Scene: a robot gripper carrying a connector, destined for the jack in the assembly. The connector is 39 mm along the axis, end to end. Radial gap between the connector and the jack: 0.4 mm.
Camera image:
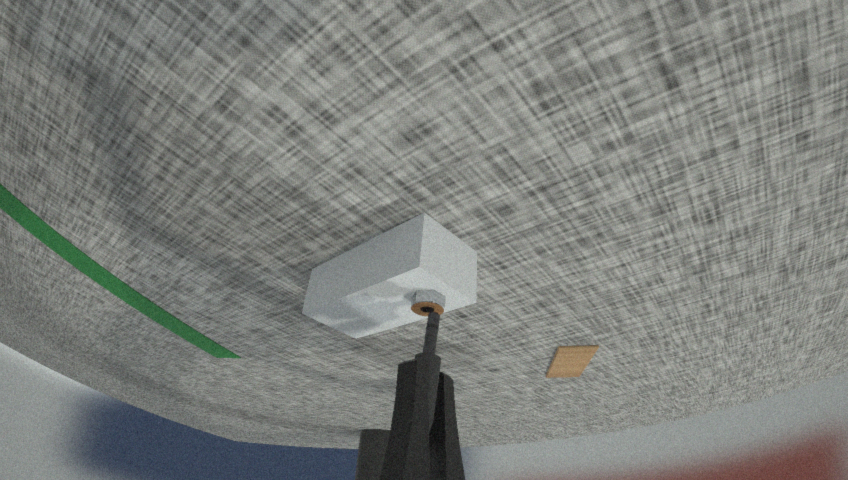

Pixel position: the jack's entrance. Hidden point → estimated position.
(427, 309)
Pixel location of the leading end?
(434, 313)
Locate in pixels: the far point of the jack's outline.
(427, 312)
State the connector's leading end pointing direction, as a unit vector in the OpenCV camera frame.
[0.13, -0.78, 0.61]
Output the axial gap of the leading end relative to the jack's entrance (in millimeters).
2
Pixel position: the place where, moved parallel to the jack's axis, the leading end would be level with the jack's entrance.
(434, 308)
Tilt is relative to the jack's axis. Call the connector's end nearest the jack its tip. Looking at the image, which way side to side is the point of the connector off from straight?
Right
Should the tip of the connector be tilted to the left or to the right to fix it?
The tip should be tilted to the left.
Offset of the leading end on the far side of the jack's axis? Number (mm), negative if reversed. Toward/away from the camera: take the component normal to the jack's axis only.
-1
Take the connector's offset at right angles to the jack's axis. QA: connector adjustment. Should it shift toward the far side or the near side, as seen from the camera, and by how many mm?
Far side, 1 mm
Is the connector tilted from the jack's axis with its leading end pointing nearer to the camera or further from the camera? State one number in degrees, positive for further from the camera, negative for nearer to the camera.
3
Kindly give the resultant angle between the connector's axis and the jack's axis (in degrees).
5
